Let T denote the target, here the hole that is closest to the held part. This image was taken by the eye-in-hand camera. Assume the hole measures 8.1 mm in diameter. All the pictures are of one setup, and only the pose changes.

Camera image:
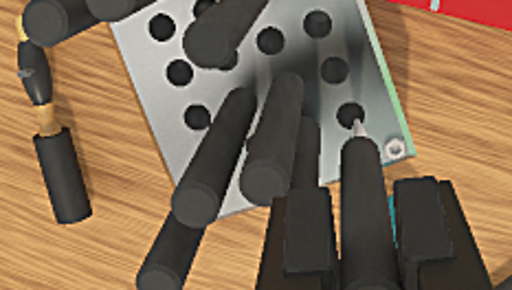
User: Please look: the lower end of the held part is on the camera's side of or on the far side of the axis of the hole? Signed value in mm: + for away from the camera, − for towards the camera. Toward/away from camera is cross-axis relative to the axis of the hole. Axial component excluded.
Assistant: 1
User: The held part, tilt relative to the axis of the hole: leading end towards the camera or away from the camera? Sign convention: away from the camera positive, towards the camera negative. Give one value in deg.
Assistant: 2
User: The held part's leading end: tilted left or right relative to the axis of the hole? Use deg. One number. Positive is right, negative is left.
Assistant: 0
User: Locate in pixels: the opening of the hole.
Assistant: (350, 115)
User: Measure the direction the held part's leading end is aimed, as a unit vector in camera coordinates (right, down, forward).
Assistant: [0.04, -0.11, 0.99]
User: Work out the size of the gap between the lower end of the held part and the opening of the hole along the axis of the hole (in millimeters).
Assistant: 1 mm

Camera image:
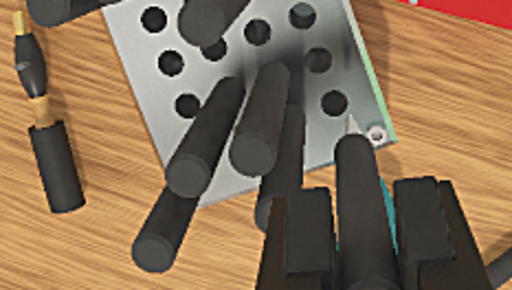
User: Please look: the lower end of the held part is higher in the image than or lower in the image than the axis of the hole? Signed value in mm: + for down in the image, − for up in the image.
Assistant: 1
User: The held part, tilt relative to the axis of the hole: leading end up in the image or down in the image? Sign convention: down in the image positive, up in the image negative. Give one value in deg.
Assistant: 0
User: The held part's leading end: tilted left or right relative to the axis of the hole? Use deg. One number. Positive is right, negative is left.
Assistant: 1
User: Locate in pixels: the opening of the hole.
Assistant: (334, 103)
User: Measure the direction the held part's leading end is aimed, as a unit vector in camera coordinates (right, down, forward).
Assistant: [0.02, -0.13, 0.99]
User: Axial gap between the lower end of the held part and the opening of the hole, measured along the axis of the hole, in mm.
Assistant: Unclear from nearly end-on: roughly 6 to 29 mm. A look from the side would settle it.

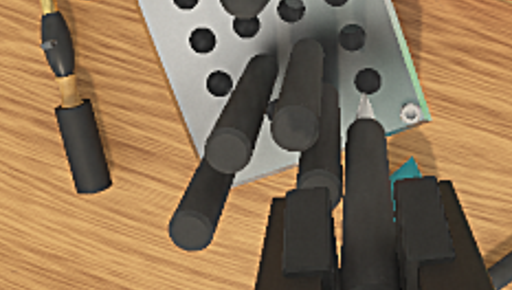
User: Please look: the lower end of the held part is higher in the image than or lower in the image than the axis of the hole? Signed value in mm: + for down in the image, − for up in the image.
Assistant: 1
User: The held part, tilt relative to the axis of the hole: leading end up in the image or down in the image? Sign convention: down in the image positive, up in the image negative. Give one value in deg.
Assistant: -3
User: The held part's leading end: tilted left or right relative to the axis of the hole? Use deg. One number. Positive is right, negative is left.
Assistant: 2
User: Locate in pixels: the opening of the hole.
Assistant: (367, 81)
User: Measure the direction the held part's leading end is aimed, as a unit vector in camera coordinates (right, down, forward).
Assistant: [0.06, -0.19, 0.98]
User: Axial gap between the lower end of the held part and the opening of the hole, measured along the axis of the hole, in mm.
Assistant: Unclear from nearly end-on: roughly 5 to 28 mm. A look from the side would settle it.

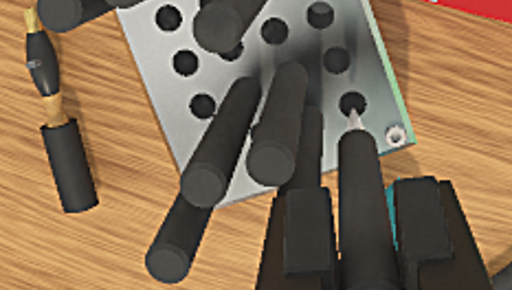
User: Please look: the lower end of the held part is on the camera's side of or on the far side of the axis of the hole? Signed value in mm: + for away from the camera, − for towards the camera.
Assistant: 0
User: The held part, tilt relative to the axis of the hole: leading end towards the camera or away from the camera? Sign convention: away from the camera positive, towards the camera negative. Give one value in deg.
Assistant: 0
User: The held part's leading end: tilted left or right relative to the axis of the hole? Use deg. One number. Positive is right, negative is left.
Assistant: 0
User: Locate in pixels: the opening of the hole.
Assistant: (352, 104)
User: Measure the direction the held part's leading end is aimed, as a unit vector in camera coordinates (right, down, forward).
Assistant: [0.03, -0.14, 0.99]
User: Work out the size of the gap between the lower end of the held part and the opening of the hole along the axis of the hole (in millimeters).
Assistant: 7 mm
